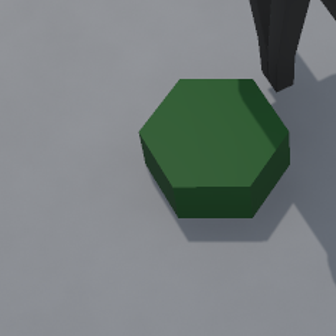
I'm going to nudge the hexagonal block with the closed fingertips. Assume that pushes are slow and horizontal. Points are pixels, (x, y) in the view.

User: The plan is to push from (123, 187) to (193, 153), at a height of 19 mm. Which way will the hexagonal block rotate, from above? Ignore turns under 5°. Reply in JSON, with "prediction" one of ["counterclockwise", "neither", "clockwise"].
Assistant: {"prediction": "neither"}

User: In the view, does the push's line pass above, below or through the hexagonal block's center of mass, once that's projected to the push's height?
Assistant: Through it

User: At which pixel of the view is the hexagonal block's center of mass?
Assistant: (215, 148)

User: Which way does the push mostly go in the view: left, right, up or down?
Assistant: right
